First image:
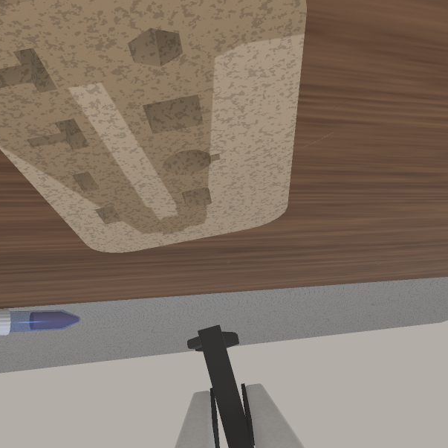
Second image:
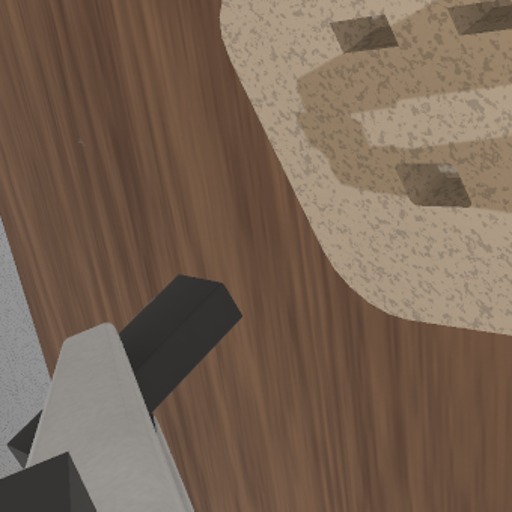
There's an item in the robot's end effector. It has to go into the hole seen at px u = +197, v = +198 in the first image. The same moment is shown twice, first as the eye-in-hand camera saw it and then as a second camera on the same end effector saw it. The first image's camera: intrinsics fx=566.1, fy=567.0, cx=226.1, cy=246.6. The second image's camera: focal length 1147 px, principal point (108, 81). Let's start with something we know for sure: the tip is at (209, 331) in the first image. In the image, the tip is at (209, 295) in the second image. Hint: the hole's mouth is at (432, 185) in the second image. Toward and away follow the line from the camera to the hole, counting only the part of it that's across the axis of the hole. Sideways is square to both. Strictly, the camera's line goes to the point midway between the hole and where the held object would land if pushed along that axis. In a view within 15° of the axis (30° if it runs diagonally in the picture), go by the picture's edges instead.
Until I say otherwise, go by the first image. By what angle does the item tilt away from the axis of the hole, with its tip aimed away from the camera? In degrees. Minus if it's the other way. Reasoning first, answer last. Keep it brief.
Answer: If it were straight, the item would be seen about 79° from end-on
It's seen about 79° from end-on
Its tail end leans 79 - 79 = 0°
So: 0

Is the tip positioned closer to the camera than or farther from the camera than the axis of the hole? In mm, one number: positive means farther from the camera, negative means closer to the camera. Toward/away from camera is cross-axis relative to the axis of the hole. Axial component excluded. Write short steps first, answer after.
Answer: The first image: tip at (209, 331), hole at (197, 198)
The second image: tip at (209, 295), hole at (432, 185)
Let g be the gap along the axis, d the offset away from the first image's camera, and s the offset to the right in the first image
s ≈ -3.0 mm
In the first image it looks 35.1 mm out along the axis: 0.91 g + 0.42 d = 35.1
In the second image it looks -8.7 mm across the axis (down is positive): -0.55 d + 0.84 s = -8.7
Solving: g = 33.4 mm, d = 11.2 mm
So: 11.2

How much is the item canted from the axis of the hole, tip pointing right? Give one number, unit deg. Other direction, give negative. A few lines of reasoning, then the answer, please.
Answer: Tip at (209, 331)
20 mm back along its center line: (230, 406)
If it were straight, that would be at (222, 408)
The difference has a component of 7.3 px right
At about 3.95 px/mm, that's 7.3 / 3.95 = 1.8 mm
Its tail end leans asin(1.8 / 20) = 5° that way, so its tip points left
So: -5

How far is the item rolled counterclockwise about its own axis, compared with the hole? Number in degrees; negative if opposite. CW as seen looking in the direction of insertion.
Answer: -3

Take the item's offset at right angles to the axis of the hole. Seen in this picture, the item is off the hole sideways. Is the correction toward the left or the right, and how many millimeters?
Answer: Toward the right, 3.0 mm

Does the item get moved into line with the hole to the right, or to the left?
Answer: right
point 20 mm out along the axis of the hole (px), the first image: (210, 268)
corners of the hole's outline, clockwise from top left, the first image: (181, 192), (208, 186), (212, 203), (186, 208)
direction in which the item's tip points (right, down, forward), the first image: [-0.27, -0.91, 0.33]
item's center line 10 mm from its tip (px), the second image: (160, 346)
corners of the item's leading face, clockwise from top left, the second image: (176, 273), (223, 282), (244, 318), (197, 307)
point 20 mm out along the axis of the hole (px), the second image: (342, 266)
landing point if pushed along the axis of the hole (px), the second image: (365, 163)
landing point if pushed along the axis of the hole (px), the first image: (189, 216)
